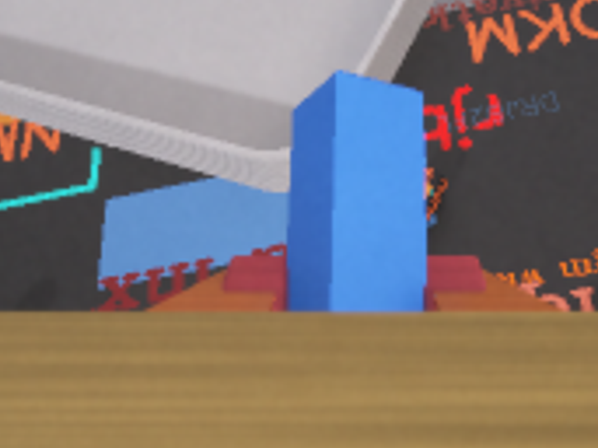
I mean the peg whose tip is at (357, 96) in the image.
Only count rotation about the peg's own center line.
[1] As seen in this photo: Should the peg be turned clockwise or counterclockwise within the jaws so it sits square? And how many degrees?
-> counterclockwise, 28°
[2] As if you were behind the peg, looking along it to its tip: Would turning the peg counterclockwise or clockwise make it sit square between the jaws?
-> counterclockwise
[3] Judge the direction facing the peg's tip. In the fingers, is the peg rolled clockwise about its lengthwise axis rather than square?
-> no
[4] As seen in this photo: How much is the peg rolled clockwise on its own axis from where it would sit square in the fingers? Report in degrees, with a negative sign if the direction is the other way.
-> 28
